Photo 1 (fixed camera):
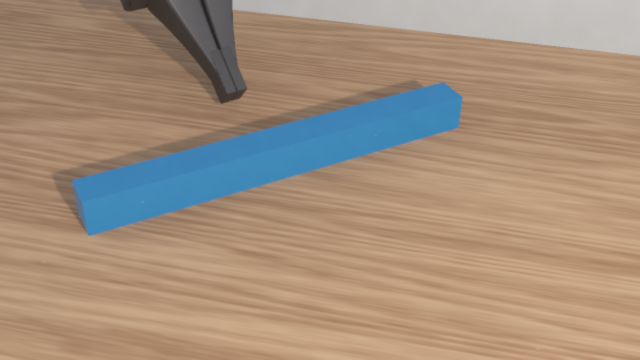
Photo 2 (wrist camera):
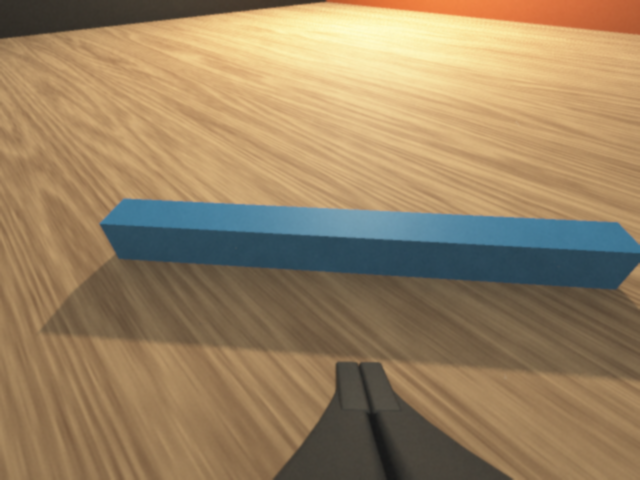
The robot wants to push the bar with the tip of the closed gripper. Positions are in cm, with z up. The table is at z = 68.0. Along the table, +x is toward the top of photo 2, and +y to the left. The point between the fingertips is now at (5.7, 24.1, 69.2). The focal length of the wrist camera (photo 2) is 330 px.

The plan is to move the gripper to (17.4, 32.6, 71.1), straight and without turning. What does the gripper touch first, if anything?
The bar
